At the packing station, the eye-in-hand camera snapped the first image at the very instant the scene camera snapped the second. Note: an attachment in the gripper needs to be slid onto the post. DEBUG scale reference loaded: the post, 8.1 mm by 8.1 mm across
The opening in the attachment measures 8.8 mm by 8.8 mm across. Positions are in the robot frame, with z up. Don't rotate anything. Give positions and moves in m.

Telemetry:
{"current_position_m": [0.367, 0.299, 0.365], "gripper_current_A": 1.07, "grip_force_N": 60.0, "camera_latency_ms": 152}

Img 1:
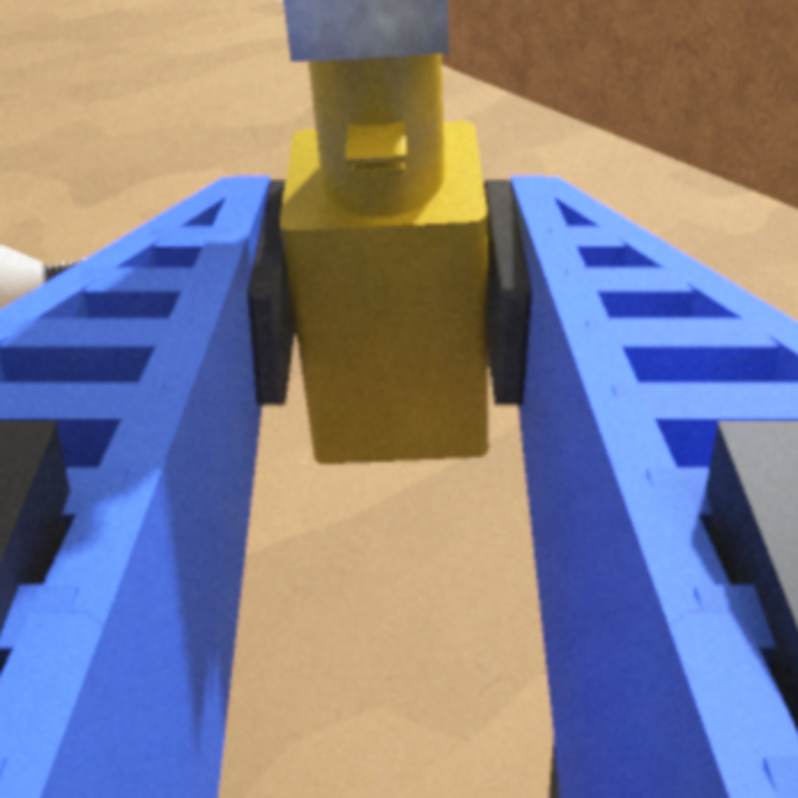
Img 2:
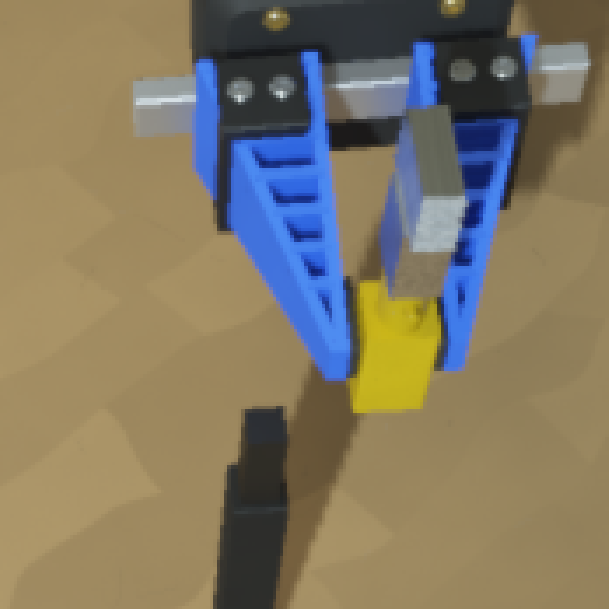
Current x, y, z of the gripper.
[0.367, 0.299, 0.365]
